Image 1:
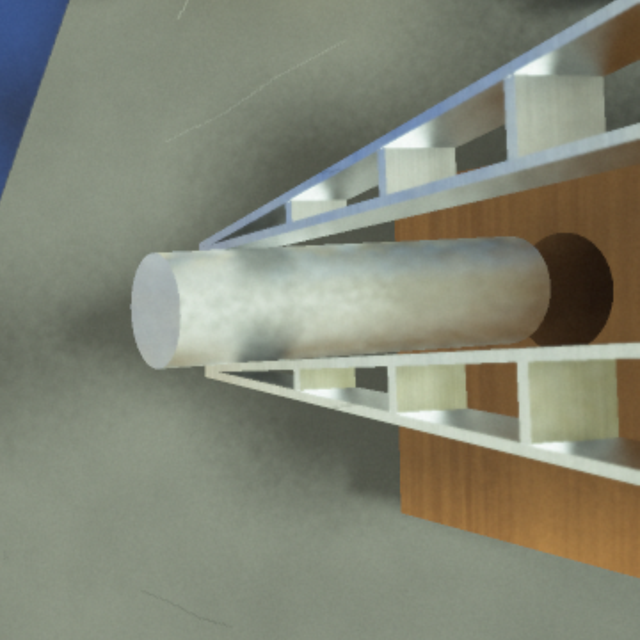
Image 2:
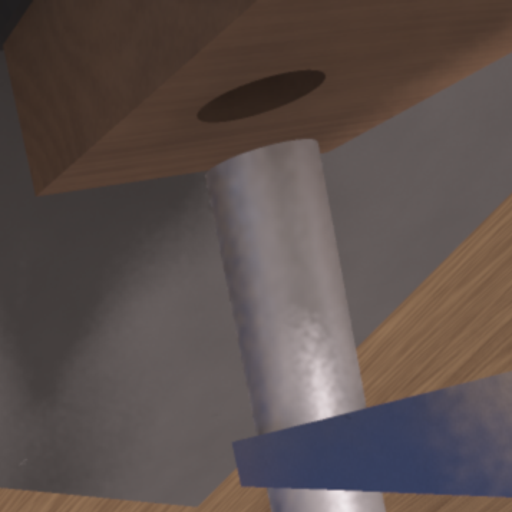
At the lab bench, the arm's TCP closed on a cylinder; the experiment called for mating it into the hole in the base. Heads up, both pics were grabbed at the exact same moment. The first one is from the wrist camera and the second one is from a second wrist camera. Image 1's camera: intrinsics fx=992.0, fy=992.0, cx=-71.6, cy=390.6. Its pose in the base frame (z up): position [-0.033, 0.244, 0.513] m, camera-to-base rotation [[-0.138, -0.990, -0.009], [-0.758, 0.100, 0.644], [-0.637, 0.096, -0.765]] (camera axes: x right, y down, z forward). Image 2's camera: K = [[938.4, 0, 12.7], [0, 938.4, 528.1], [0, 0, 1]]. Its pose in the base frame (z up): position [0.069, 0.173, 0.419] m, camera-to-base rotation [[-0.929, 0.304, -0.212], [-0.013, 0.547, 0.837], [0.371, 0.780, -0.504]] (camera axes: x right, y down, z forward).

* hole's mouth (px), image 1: (560,293)
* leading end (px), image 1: (506,290)
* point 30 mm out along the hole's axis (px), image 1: (424,301)
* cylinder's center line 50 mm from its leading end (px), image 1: (270,304)
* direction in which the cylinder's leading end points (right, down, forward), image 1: [0.98, -0.07, 0.20]
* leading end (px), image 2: (260,160)
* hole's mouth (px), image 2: (260,97)
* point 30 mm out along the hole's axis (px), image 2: (291,261)
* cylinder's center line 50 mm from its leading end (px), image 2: (311,425)
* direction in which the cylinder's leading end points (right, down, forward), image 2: [-0.22, -0.97, -0.11]
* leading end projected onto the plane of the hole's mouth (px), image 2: (249,102)
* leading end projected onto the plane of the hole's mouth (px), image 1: (553,287)
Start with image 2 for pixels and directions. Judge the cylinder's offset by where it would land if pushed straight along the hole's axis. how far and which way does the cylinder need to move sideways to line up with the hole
1.9 mm right
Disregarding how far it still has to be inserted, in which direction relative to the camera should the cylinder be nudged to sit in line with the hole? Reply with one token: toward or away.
toward
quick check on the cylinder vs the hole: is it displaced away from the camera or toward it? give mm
away from the camera, 0.7 mm
